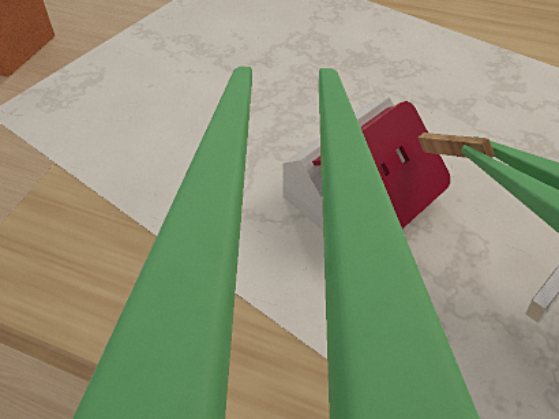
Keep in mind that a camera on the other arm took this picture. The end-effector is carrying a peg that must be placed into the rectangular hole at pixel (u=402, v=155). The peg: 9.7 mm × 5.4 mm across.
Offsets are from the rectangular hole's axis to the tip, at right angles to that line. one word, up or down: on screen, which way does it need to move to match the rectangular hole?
down
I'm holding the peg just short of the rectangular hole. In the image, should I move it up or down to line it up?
down
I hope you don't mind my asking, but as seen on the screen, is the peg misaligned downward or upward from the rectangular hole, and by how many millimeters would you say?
Upward, 5.3 mm
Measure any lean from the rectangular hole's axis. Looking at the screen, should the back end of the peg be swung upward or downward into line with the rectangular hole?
upward
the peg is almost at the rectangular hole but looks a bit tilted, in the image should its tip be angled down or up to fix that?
its tip should be angled down.
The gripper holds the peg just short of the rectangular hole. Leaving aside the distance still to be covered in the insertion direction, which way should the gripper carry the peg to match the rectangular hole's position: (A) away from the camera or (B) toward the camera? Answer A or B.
B
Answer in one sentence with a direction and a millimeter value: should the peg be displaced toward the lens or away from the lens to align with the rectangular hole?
It should be displaced 9.3 mm toward the lens.
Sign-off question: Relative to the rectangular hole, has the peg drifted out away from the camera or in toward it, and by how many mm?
Out away from the camera, 9.3 mm
